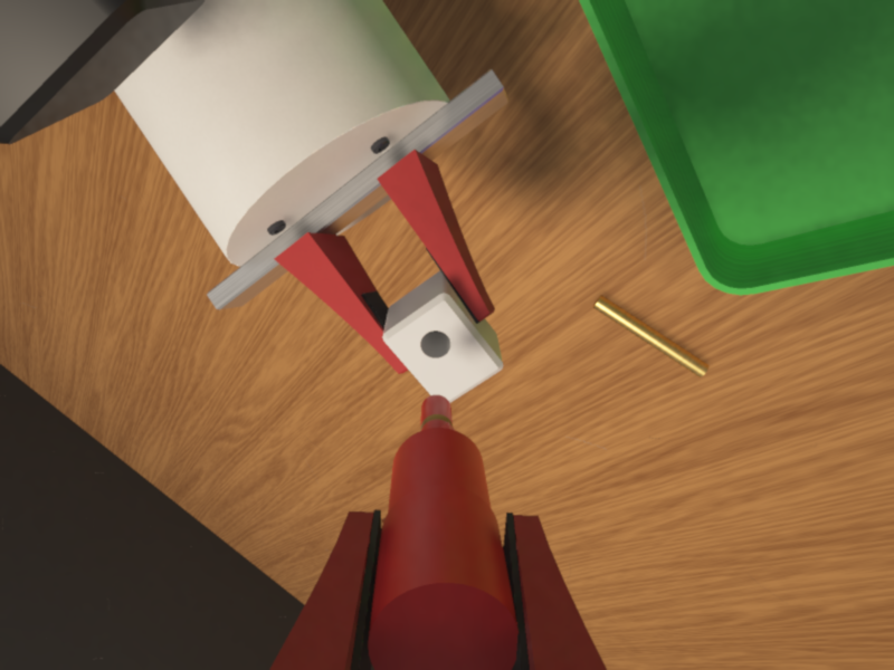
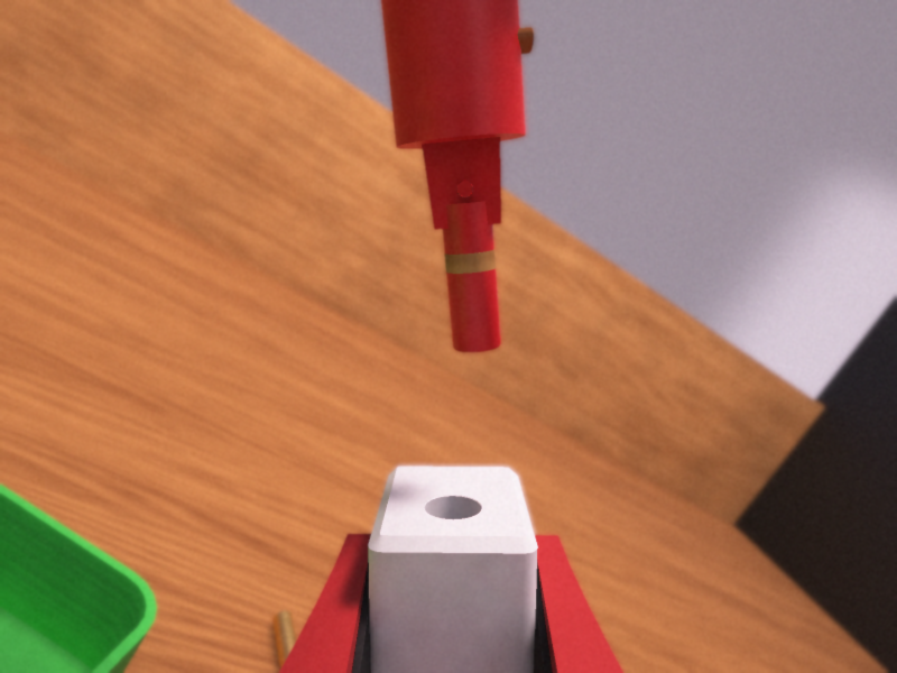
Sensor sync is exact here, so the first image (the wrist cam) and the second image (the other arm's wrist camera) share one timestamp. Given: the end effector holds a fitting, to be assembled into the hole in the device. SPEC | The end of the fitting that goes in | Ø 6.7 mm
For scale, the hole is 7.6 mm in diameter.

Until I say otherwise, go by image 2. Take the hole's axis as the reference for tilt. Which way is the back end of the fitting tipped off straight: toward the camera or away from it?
The back end is tipped toward the camera.
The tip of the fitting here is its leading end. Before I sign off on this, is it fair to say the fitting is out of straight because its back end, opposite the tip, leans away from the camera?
No
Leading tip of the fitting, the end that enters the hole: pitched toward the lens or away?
Away
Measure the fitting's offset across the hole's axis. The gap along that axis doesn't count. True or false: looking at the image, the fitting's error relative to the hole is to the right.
True
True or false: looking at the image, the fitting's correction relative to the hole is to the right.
False
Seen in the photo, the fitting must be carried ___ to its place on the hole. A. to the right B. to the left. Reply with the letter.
B
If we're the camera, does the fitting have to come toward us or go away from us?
toward us
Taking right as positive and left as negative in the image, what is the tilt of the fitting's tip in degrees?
5.2°
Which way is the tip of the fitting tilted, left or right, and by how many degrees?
Right, 5.2 degrees
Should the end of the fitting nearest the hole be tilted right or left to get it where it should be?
left
